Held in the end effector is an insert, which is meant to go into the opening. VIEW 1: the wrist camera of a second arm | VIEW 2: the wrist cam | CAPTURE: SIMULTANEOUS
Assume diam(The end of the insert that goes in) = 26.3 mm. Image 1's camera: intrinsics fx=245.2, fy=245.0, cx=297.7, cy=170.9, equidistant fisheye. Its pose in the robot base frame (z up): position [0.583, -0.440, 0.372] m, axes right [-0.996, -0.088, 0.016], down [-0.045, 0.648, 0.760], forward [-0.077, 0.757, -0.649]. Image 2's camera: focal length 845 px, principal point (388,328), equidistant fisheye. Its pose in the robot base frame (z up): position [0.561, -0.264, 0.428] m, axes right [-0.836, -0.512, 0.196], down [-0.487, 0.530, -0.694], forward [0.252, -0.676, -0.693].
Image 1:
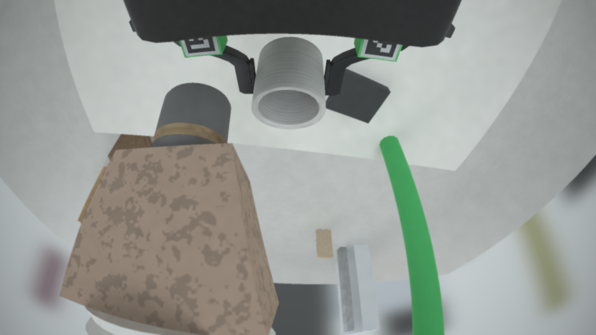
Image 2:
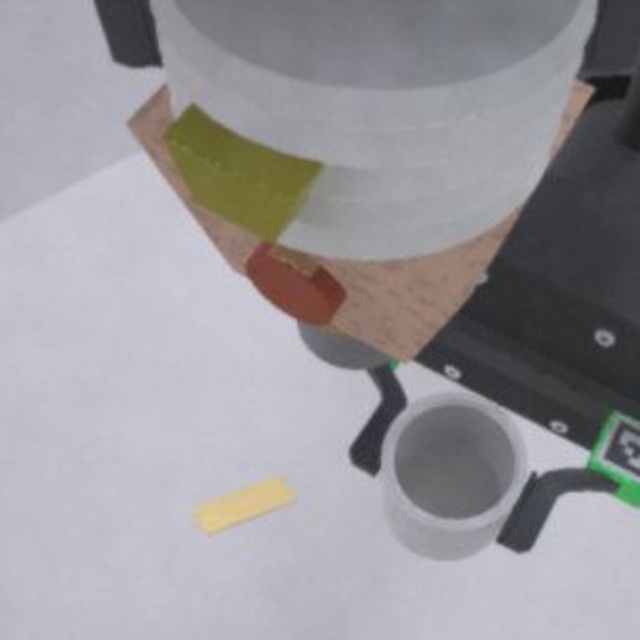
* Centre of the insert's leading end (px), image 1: (197,104)
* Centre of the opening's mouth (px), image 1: (288,110)
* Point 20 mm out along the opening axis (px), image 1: (286,152)
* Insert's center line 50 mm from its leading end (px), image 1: (179,240)
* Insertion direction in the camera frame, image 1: [0.01, -0.94, 0.35]
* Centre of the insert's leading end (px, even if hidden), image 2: (355,318)
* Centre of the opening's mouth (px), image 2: (455,459)
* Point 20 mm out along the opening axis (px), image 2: (463,425)
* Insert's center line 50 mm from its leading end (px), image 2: (362,182)
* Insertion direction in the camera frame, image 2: [-0.01, 0.47, 0.88]
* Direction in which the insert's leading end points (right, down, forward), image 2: [-0.06, 0.46, 0.89]
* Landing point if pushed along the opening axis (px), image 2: (356,333)
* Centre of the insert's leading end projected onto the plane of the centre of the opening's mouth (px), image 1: (201,89)
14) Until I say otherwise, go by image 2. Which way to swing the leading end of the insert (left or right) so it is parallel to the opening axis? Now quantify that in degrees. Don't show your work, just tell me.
Right, 2.9 degrees
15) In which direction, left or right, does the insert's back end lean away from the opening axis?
Right
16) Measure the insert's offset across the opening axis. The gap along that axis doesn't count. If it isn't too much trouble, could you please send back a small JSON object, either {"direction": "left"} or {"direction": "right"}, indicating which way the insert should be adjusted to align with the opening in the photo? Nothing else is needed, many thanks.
{"direction": "right"}
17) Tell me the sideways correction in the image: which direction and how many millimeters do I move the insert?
Right, 24 mm
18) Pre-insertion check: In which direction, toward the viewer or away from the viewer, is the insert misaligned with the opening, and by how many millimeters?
Away from the viewer, 29 mm
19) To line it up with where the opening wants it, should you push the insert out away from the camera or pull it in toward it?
Pull in
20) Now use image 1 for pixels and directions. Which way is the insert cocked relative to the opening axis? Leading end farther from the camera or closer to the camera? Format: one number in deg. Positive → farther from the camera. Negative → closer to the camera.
1.5
